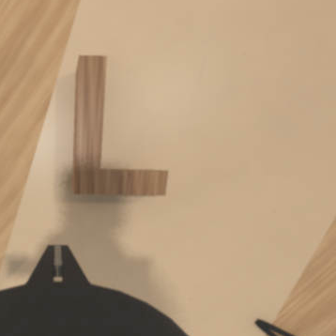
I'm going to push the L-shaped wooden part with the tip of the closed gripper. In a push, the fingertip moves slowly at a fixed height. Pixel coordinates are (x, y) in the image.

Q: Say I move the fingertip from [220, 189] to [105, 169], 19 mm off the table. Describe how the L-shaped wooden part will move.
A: It slides, and turns clockwise by about 15° (seen from above).
